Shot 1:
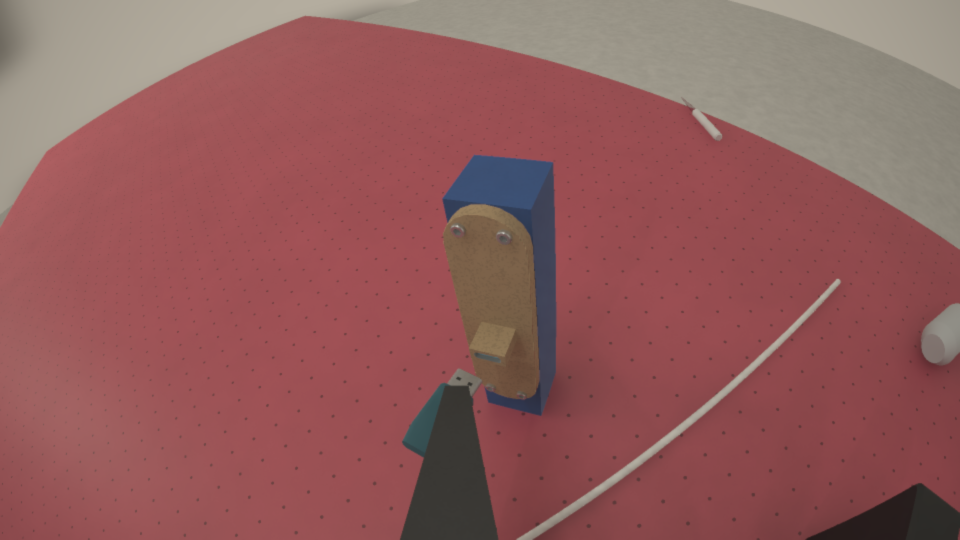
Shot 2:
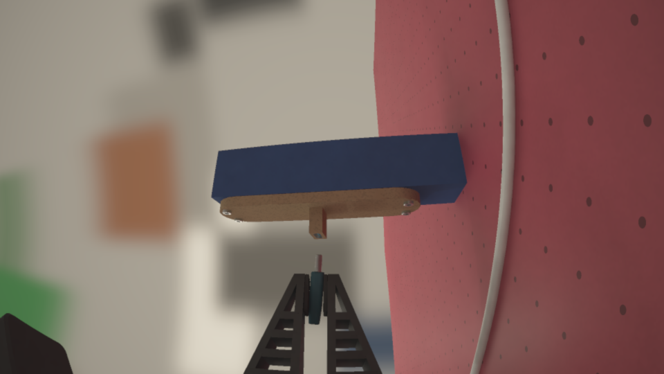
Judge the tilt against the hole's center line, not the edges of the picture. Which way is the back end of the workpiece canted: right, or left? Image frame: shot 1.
It's canted left.

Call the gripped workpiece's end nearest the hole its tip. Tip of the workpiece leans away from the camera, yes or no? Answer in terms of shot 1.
Yes

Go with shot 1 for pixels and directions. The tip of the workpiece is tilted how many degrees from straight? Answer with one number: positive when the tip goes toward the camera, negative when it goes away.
-2°

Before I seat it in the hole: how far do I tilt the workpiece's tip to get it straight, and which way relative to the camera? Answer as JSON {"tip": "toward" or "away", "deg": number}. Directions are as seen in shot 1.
{"tip": "toward", "deg": 2}

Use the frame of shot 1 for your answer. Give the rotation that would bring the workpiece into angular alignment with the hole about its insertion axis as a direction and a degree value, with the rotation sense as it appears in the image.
anticlockwise 8 deg

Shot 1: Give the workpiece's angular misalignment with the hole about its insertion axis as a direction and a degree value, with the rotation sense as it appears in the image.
clockwise 8 deg

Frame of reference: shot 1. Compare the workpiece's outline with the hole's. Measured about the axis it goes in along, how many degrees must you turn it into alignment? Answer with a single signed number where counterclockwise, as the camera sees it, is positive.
+8 degrees

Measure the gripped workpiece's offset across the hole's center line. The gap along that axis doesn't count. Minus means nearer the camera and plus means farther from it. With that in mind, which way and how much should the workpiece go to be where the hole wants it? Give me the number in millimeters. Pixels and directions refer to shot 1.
-0.9 mm

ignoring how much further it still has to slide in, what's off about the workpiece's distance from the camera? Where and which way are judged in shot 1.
it's too far

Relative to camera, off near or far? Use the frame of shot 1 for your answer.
Far

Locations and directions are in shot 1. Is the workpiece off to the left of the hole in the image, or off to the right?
It's off to the left.
